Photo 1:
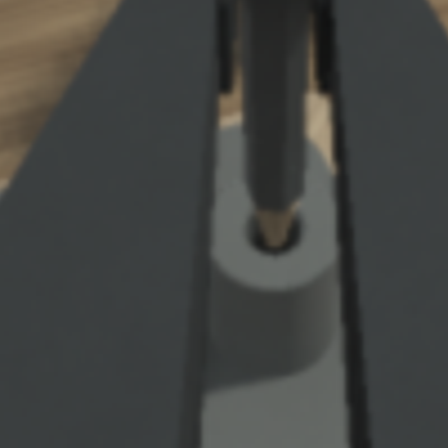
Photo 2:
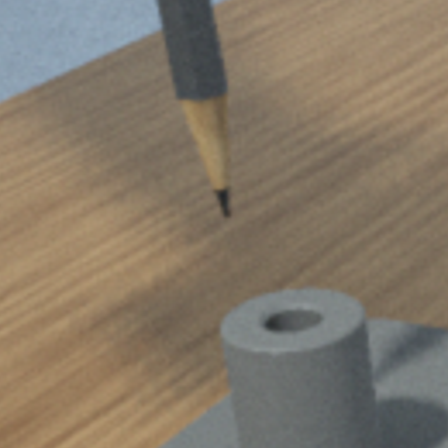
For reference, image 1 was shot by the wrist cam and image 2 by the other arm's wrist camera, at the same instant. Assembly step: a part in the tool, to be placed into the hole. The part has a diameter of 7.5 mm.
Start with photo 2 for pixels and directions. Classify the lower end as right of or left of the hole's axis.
left

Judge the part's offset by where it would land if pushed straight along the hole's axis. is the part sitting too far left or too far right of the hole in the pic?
too far left

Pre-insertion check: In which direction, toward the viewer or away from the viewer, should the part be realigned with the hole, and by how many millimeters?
Toward the viewer, 9.6 mm

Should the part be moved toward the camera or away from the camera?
toward the camera

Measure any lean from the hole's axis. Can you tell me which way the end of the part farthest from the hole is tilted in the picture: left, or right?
Left

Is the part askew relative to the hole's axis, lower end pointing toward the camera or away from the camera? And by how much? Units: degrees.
3° toward

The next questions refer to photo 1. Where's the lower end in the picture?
(274, 254)

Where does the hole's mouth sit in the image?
(272, 227)

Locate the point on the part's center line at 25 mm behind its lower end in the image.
(274, 156)

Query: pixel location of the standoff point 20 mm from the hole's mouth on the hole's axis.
(272, 145)

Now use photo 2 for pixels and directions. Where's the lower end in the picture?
(227, 216)

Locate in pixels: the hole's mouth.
(292, 317)

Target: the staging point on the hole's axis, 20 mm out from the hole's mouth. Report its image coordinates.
(273, 181)

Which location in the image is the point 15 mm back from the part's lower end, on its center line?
(206, 111)

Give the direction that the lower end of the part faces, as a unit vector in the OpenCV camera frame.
[0.09, 0.89, 0.44]

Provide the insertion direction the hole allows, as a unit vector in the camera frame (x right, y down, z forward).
[0.04, 0.87, 0.49]

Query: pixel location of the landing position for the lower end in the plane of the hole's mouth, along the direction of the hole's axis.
(239, 295)

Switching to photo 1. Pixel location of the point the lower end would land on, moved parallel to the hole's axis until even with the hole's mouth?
(274, 301)

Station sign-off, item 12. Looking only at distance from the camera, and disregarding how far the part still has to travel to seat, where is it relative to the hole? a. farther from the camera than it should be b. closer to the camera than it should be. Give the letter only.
b

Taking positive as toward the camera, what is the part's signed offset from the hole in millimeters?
+11.7 mm

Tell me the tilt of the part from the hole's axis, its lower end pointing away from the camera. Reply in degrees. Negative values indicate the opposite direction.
4
